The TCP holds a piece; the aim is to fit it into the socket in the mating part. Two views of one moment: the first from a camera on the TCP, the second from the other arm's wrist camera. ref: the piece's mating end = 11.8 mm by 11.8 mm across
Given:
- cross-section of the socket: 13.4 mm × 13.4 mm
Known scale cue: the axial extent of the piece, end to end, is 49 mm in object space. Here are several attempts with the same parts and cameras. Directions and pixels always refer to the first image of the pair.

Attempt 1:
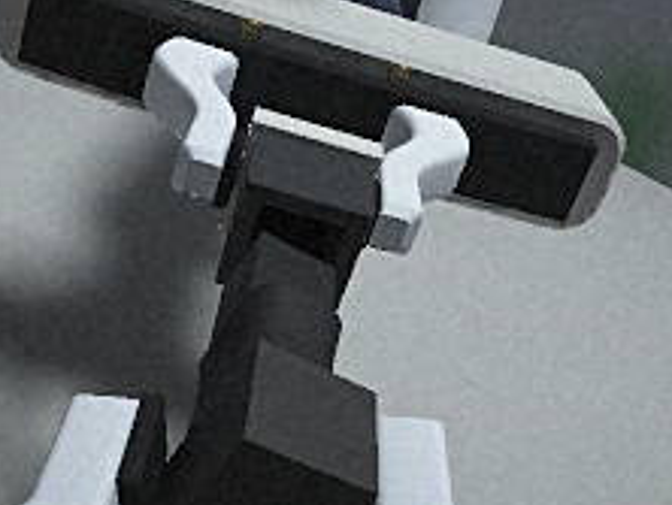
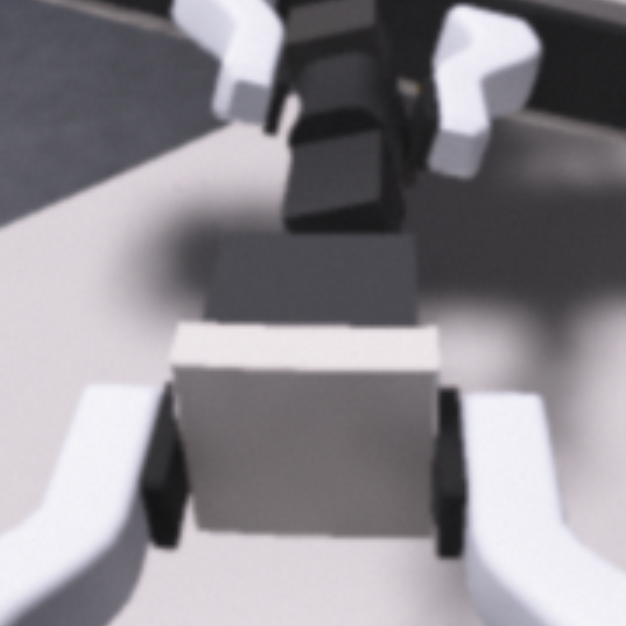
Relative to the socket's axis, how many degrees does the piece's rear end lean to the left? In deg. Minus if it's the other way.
0

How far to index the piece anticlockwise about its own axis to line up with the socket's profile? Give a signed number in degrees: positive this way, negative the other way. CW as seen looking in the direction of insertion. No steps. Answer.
+13

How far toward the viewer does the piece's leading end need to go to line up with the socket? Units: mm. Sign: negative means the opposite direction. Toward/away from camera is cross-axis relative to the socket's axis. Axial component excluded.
-1.6

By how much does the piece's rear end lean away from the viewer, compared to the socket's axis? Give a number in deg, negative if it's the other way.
0

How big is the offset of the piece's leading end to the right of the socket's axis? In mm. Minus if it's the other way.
-1.6
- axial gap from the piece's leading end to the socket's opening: 10.0 mm

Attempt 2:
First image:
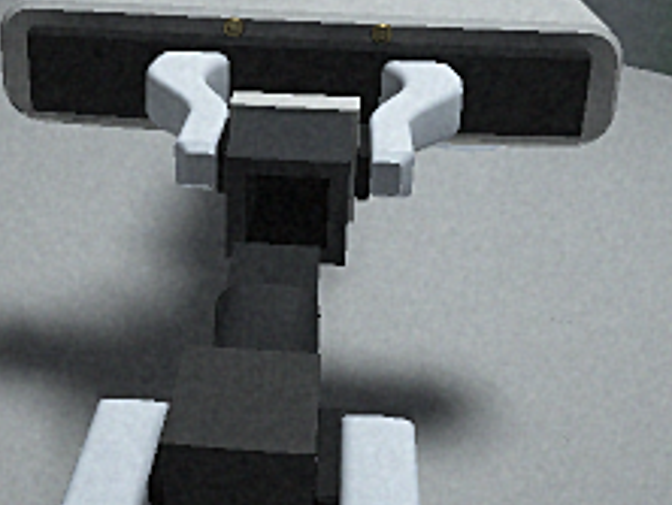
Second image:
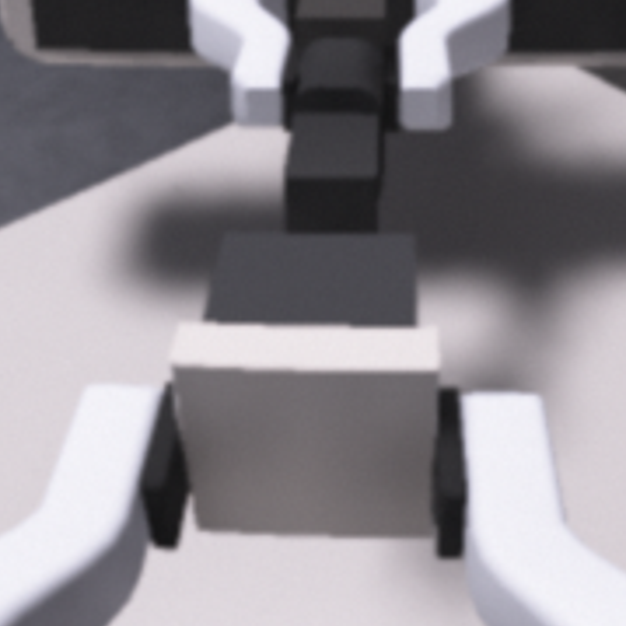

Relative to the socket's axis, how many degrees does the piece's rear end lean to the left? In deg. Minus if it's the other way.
0

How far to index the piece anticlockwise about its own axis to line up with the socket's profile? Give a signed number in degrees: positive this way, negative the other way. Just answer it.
0

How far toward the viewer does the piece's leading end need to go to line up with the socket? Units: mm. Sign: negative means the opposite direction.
0.0

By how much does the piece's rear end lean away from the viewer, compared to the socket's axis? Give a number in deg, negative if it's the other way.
0

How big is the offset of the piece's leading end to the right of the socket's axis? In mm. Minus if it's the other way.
0.0
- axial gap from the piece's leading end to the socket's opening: 19.5 mm

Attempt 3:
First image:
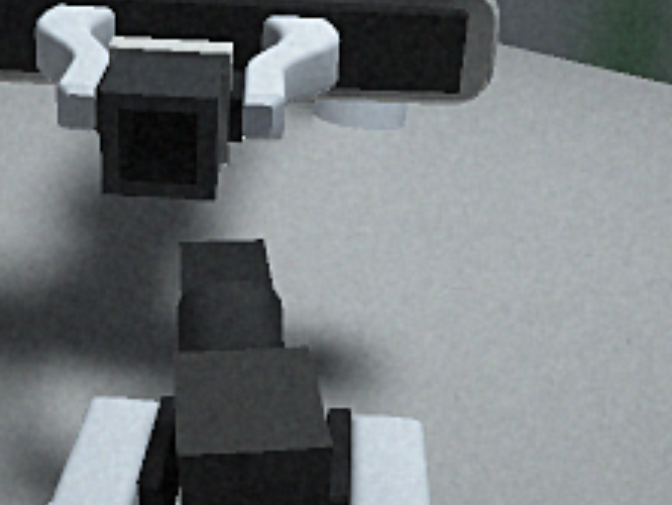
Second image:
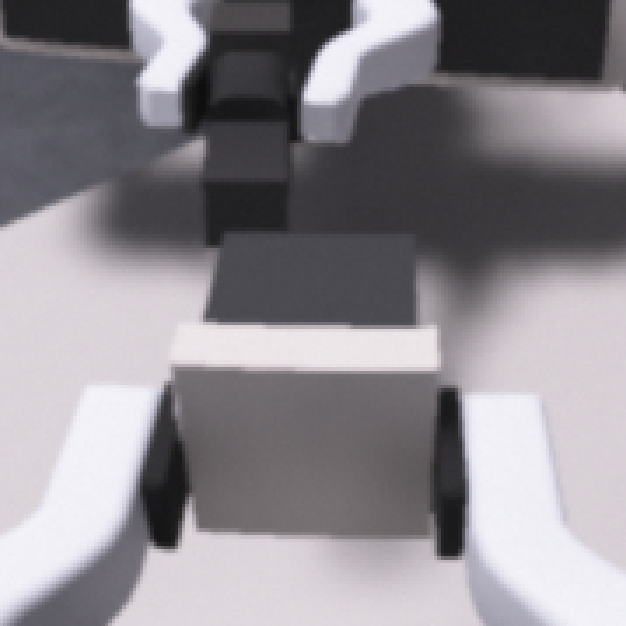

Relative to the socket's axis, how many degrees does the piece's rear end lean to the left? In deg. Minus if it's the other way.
-6

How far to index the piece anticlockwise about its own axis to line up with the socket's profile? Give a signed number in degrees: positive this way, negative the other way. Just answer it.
-2

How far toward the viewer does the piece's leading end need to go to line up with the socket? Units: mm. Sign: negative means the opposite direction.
+4.1

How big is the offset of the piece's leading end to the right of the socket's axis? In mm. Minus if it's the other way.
+13.0
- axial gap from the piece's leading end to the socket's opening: 28.5 mm
